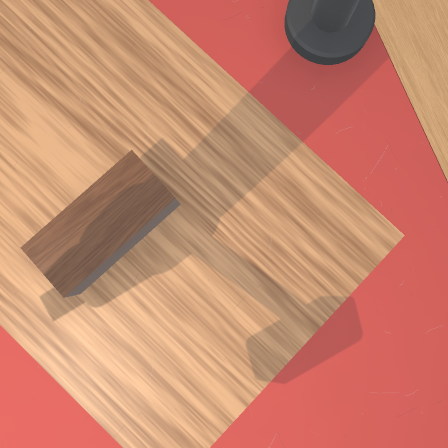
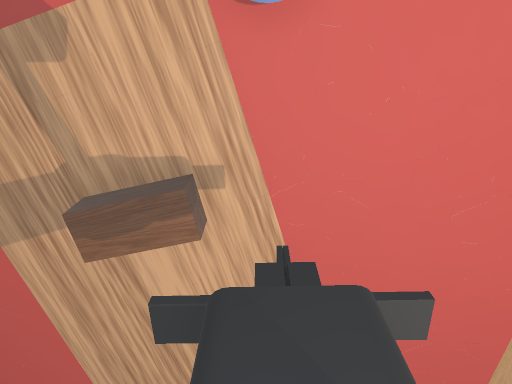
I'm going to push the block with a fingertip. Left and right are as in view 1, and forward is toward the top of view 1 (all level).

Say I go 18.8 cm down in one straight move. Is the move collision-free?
Yes.
